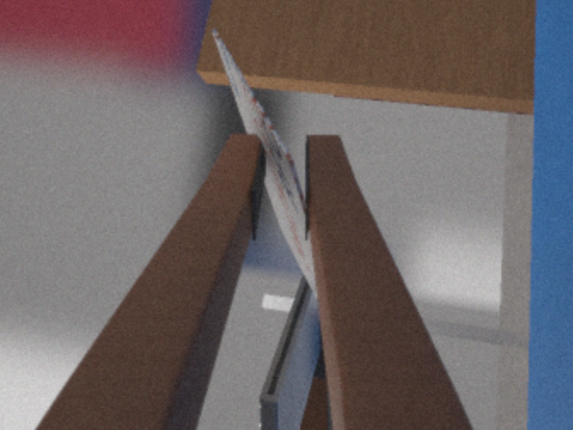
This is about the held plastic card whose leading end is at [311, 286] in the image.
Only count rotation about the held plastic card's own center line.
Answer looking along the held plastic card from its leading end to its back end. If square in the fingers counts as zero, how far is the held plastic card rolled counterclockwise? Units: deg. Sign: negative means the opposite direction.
-24
